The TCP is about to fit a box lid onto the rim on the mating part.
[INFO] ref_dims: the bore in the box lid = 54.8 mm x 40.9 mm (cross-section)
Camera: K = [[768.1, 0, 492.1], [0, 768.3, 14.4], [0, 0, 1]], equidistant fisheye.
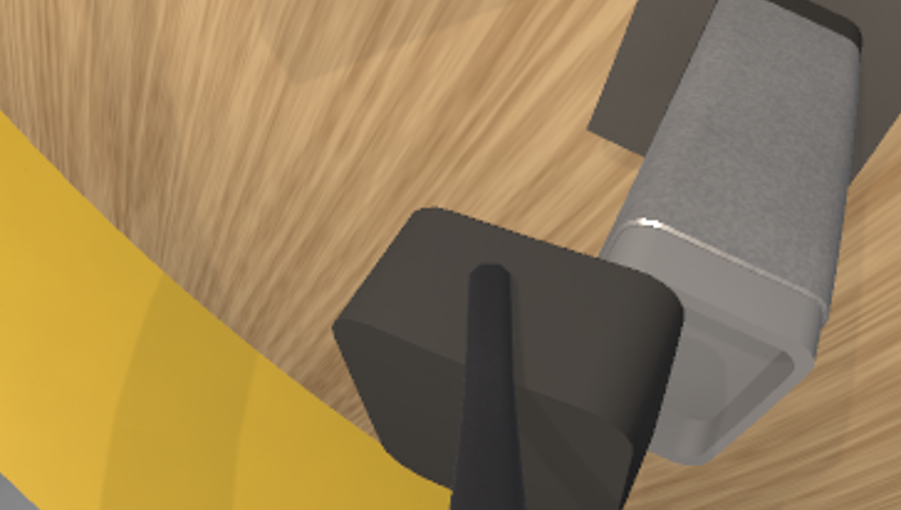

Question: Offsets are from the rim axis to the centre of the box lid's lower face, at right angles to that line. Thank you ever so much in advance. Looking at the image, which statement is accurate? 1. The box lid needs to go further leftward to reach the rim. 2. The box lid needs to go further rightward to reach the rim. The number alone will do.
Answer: 2
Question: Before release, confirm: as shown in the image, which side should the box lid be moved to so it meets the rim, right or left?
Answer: Right
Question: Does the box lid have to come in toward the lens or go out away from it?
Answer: out
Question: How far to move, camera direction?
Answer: 10.9 mm away from the camera.
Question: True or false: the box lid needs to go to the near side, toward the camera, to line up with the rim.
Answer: False
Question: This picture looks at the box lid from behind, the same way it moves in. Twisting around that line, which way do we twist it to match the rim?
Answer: Clockwise.
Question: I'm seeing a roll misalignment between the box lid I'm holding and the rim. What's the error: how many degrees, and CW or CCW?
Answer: 14° CCW
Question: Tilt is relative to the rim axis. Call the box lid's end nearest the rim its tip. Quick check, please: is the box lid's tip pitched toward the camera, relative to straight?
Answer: Yes
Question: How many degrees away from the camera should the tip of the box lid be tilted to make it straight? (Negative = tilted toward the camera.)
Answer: 5°
